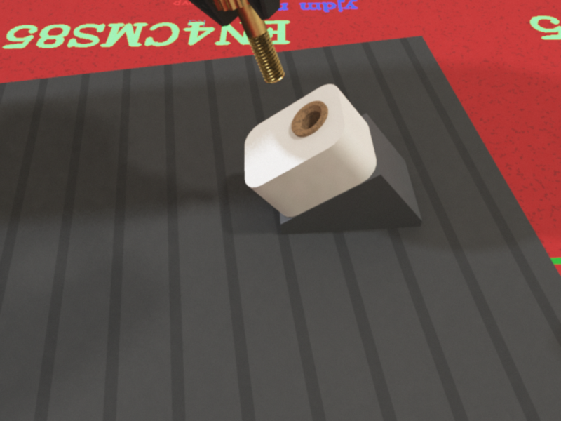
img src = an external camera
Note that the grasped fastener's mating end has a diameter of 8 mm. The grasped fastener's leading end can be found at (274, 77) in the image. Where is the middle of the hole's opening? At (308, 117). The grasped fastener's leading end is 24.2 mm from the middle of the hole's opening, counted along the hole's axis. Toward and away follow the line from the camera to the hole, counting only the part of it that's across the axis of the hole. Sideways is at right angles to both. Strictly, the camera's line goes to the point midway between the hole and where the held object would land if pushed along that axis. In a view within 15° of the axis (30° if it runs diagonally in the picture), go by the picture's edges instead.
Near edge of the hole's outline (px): (312, 122)
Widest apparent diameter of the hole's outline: 23 px
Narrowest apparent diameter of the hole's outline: 13 px
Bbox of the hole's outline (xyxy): [298, 108, 317, 127]
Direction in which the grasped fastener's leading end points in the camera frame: [0.33, 0.69, 0.64]
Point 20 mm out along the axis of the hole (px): (278, 85)
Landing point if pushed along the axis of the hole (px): (311, 117)
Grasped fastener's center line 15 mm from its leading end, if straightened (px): (249, 50)
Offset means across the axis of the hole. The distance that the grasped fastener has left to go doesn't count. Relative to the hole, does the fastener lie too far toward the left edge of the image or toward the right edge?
It lies too far toward the right edge.
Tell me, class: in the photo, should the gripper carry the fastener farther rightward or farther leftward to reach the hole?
It should carry it farther leftward.
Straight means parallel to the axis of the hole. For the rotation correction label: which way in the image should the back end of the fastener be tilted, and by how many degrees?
Left, 18.9°
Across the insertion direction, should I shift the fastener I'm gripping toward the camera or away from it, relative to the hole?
I should shift it away from the camera.
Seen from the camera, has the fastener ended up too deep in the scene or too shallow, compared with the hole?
Too shallow
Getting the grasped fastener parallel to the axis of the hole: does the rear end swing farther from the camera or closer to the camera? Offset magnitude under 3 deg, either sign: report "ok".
ok
